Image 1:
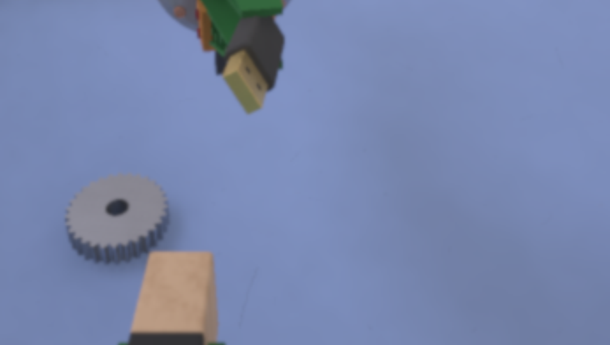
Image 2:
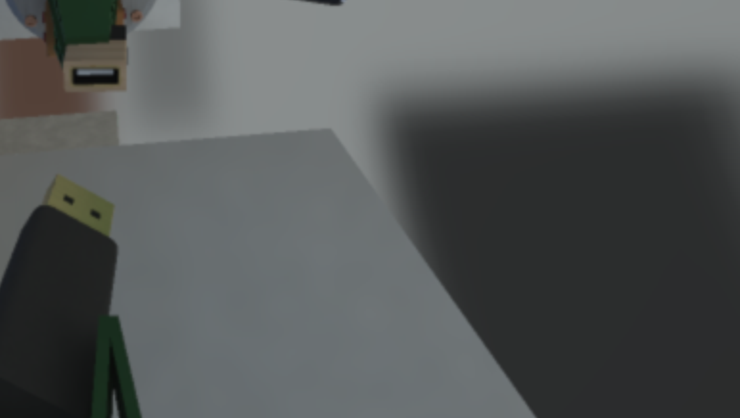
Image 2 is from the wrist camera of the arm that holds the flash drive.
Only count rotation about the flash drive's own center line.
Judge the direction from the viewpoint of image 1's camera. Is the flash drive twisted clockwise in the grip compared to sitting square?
no

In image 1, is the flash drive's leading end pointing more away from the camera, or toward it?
toward

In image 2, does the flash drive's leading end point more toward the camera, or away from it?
away
